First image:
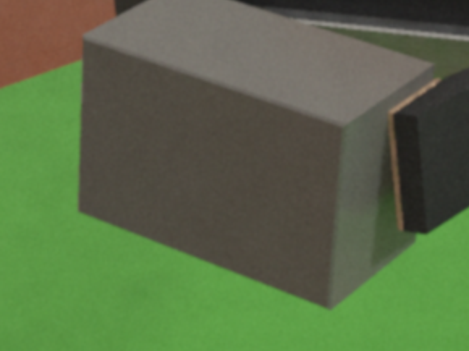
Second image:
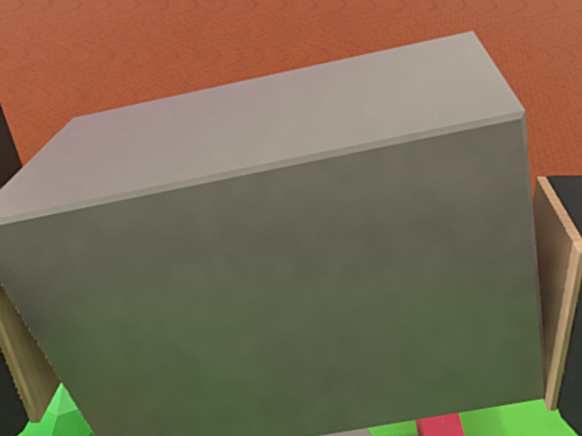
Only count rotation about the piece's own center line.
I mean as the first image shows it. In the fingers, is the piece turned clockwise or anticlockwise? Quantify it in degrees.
Clockwise, 11.1°
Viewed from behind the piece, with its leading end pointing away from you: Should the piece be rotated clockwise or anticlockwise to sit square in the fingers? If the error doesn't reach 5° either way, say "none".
Clockwise
